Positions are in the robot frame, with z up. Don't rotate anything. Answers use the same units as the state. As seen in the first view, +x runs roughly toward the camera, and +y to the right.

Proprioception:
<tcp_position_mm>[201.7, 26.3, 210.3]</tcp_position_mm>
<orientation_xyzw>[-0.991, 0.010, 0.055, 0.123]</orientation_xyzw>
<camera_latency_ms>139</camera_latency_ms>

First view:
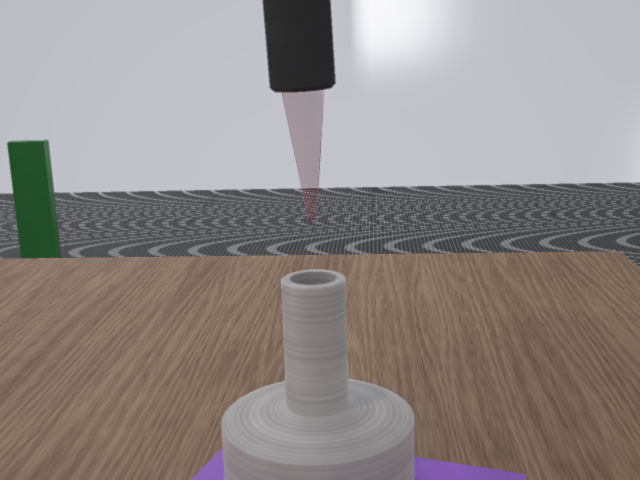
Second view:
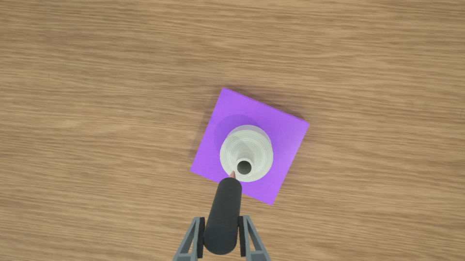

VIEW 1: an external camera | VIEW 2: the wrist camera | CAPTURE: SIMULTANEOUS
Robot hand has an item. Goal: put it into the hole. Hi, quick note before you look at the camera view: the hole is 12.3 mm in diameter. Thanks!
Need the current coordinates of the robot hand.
[201.7, 26.3, 210.3]
